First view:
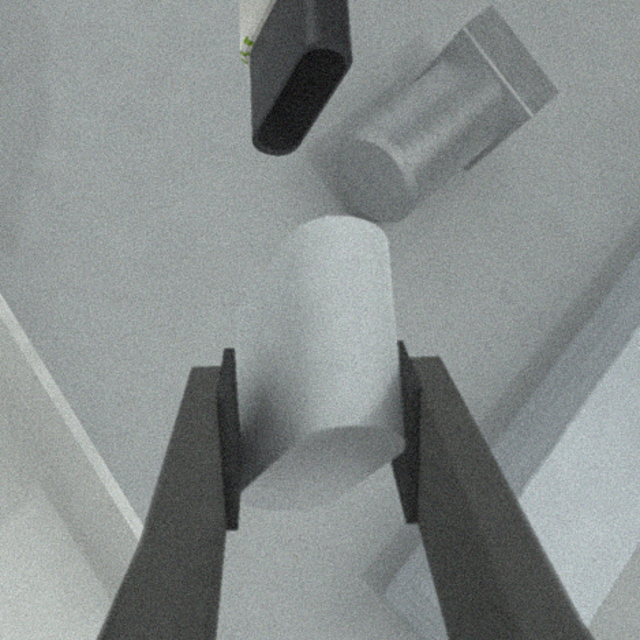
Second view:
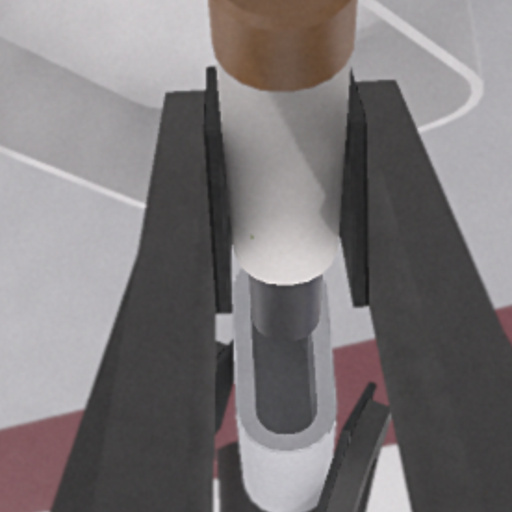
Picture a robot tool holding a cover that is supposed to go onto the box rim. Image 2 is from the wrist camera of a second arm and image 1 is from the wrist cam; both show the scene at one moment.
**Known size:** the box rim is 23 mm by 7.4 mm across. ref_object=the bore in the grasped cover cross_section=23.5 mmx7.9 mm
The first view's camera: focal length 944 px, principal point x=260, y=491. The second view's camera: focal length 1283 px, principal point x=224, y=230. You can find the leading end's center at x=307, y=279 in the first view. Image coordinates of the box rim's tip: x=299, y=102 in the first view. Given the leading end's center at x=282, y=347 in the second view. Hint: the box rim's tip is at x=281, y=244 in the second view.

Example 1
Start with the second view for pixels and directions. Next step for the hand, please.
It's lined up and straight, so push it straight on.

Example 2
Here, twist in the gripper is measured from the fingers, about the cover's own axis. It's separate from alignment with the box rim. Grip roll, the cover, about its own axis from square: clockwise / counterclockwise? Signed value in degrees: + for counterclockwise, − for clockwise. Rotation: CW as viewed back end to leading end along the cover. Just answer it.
-25

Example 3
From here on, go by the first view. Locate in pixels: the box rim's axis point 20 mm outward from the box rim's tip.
x=305, y=222

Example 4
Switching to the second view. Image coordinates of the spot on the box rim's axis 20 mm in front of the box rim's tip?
x=283, y=320

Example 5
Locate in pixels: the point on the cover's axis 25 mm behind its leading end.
x=284, y=416

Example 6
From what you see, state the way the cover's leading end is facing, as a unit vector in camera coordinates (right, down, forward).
[-0.05, -0.48, -0.88]

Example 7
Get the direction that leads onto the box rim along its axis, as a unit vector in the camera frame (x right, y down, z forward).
[-0.05, -0.48, -0.88]

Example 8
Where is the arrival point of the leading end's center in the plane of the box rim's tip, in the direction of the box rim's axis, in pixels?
x=281, y=244

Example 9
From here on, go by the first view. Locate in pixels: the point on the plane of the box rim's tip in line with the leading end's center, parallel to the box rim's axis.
x=298, y=103

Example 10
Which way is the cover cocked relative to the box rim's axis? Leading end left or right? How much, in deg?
0°

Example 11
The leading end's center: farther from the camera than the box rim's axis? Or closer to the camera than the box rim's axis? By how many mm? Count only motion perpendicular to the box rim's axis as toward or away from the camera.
0 mm
